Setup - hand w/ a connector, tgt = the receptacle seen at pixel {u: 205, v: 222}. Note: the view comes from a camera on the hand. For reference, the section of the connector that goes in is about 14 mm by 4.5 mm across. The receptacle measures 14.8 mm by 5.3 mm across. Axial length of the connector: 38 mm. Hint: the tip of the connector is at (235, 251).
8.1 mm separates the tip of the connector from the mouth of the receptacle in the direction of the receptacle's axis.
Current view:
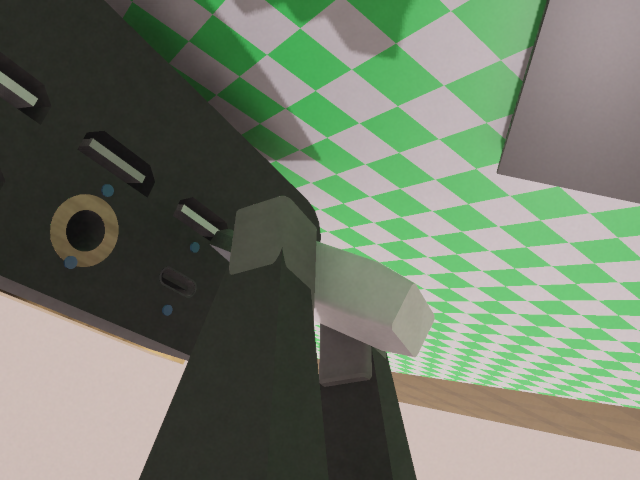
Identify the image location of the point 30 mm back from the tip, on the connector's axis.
(369, 304)

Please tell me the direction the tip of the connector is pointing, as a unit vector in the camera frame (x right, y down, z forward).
[-0.79, -0.26, 0.56]

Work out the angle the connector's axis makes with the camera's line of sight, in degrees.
48 deg

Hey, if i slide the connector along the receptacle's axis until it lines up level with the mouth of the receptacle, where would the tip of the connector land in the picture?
(205, 247)

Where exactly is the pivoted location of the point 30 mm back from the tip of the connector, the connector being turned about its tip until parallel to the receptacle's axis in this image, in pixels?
(375, 269)

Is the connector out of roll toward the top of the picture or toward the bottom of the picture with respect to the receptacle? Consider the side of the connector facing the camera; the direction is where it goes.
Up

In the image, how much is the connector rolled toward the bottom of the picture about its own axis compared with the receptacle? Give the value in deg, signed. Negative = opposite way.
-4

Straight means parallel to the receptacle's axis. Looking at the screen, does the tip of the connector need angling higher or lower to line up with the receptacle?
Lower

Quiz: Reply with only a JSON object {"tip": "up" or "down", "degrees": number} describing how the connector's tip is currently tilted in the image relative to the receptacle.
{"tip": "up", "degrees": 11}

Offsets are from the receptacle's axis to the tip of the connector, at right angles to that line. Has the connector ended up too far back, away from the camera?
Yes

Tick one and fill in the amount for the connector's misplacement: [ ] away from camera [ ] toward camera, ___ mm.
Away from camera, 1 mm
